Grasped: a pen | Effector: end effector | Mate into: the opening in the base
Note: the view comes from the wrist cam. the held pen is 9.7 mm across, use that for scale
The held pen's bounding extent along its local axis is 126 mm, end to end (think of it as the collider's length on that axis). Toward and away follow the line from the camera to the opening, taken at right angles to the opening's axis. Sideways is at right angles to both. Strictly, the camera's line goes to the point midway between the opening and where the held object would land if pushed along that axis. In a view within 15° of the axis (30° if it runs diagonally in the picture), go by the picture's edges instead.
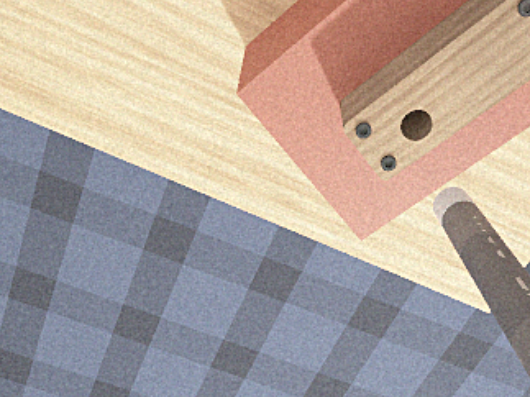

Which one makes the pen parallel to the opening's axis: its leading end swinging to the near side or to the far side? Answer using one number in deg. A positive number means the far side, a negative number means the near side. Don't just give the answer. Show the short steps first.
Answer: If it were straight, the pen would be seen about 29° from end-on
It's seen about 23° from end-on
Its back end leans 29 - 23 = 6° to the near side, so its leading end points to the far side
=> -6
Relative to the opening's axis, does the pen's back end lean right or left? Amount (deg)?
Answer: 4° right
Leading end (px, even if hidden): (450, 203)
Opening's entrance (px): (416, 125)
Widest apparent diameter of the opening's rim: 33 px
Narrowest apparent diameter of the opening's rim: 29 px
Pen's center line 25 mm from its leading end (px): (473, 238)
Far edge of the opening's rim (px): (422, 139)
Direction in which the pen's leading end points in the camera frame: [0.01, -0.48, 0.88]
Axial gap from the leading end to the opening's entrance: 60.7 mm
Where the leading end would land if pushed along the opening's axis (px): (416, 122)
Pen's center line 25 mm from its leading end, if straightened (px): (470, 250)
